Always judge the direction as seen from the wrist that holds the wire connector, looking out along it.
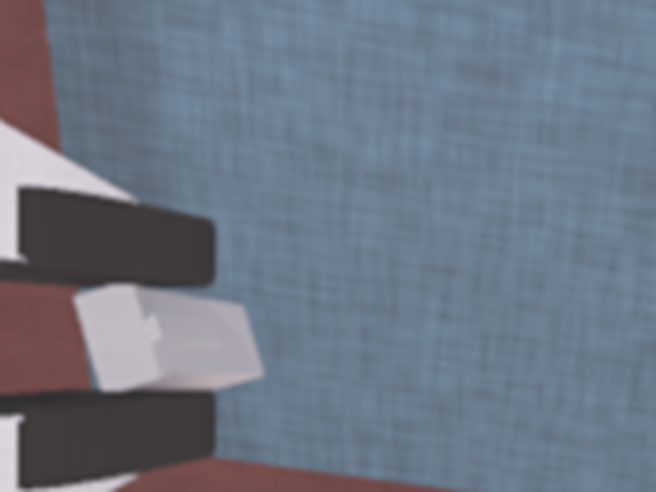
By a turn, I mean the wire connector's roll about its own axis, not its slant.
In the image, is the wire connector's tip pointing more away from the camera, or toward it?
Away
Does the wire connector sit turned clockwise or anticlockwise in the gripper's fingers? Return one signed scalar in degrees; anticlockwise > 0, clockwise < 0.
18
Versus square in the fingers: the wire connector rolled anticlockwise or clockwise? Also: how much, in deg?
Anticlockwise, 18°
